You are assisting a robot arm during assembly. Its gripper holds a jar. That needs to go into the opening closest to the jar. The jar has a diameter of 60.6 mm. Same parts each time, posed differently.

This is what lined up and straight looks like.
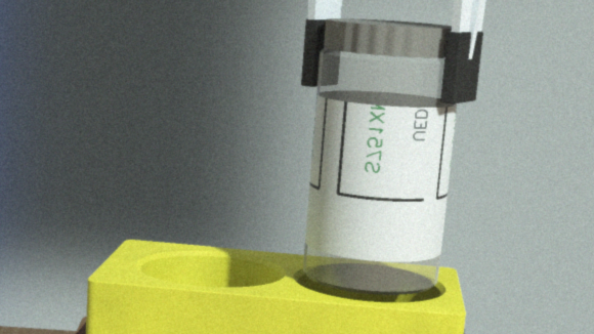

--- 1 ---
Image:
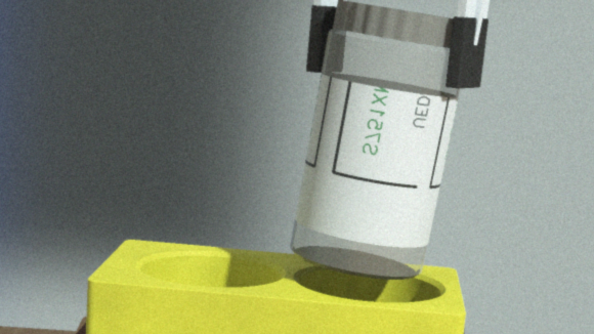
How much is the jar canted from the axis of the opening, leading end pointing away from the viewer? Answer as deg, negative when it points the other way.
-2

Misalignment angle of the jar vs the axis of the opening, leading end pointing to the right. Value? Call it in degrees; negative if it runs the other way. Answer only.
-6

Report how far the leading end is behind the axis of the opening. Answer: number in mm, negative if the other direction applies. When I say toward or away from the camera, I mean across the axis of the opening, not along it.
3.6

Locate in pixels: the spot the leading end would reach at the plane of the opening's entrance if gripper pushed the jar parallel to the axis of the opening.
(353, 278)

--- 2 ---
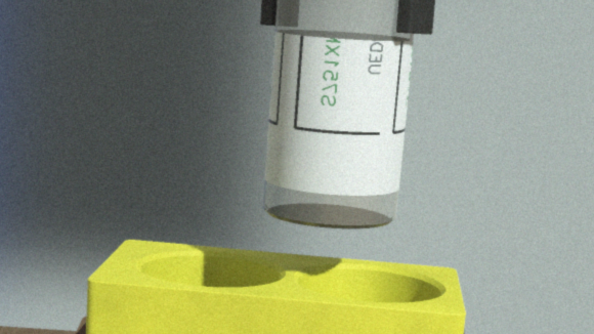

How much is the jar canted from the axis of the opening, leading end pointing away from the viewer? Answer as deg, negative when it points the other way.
0

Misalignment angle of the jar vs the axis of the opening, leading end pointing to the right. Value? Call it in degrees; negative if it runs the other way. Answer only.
0

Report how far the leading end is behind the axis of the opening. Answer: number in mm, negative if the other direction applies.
10.0

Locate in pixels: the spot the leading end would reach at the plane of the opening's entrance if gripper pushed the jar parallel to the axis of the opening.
(323, 273)

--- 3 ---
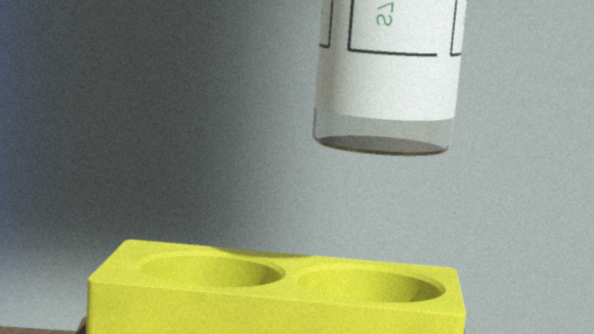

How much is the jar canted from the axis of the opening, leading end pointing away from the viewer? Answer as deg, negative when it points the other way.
0

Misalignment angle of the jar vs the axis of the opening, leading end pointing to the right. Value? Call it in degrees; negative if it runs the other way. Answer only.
0

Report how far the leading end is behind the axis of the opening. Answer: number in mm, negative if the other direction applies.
-1.0

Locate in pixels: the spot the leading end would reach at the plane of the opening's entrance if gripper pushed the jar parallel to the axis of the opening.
(367, 282)

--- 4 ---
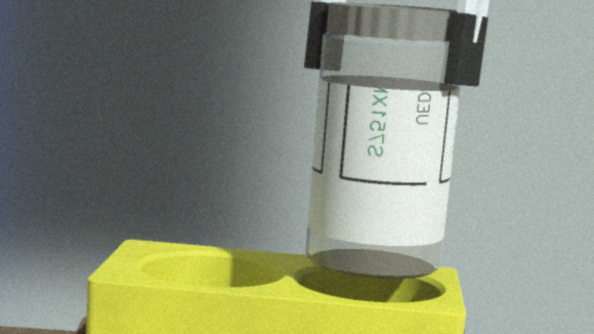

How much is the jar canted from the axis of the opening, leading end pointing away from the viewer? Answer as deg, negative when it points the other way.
0

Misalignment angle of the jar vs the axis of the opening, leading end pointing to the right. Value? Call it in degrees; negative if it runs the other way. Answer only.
0

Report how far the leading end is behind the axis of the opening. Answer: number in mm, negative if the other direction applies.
0.8

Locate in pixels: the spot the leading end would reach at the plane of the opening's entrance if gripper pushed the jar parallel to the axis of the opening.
(370, 281)

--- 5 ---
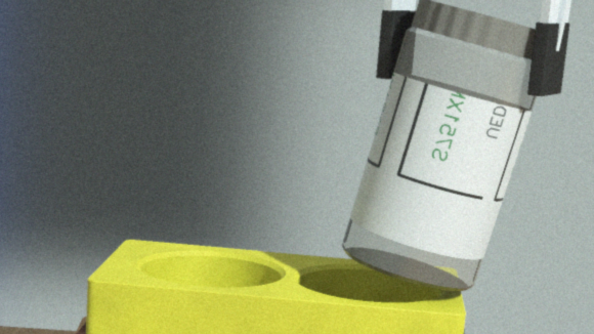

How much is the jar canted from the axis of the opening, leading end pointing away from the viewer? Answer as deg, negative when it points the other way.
-2

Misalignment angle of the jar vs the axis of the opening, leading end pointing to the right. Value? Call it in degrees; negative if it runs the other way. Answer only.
-12

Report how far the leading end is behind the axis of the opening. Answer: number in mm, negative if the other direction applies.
-7.1

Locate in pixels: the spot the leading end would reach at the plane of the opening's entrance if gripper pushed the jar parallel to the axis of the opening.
(404, 289)

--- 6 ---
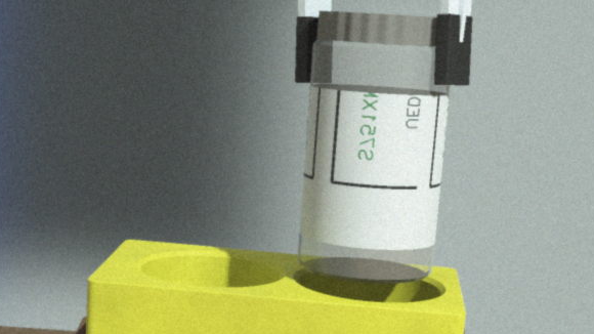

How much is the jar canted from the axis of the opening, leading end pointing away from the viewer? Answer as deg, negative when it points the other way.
-2

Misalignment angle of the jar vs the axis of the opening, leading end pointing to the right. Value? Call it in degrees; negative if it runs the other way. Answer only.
0

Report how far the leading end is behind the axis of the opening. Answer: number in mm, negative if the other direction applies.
2.2

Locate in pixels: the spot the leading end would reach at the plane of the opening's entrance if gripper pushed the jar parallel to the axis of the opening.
(362, 280)
